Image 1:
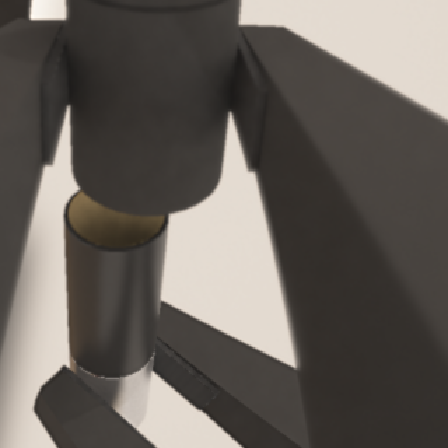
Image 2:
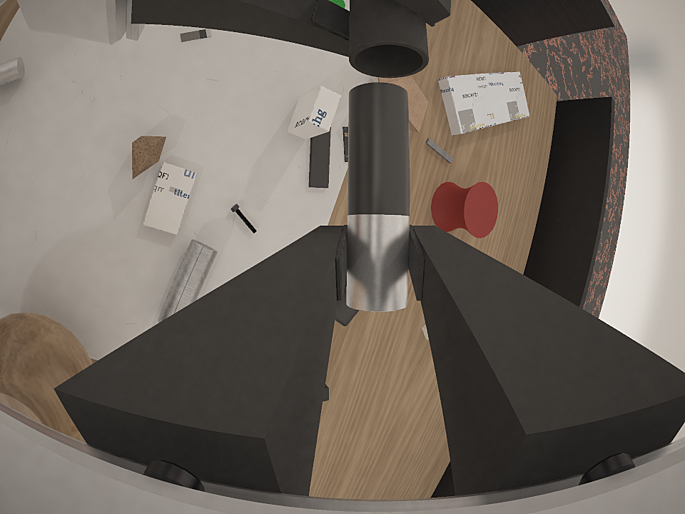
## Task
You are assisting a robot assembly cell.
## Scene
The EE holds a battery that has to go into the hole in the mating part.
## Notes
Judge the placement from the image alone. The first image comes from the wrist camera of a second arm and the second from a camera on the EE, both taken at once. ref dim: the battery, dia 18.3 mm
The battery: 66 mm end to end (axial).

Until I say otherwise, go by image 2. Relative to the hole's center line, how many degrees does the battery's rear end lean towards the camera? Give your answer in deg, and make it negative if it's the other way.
-1
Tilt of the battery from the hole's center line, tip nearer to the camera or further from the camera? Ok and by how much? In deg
1 deg nearer
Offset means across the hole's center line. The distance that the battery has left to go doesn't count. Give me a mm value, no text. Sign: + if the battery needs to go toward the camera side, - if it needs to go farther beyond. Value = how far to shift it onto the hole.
3.4
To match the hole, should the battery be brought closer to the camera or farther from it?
Closer
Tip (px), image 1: (116, 212)
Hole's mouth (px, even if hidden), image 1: (146, 166)
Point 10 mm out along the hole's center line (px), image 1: (144, 212)
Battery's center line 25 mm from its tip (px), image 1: (113, 303)
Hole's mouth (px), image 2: (388, 61)
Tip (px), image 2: (378, 93)
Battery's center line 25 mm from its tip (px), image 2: (378, 171)
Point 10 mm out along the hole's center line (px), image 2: (389, 90)
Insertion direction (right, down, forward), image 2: [0.02, -1.00, -0.06]
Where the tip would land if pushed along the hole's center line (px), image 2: (378, 66)
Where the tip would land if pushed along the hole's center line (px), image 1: (117, 167)
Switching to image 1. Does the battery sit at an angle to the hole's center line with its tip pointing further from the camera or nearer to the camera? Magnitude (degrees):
1 deg nearer
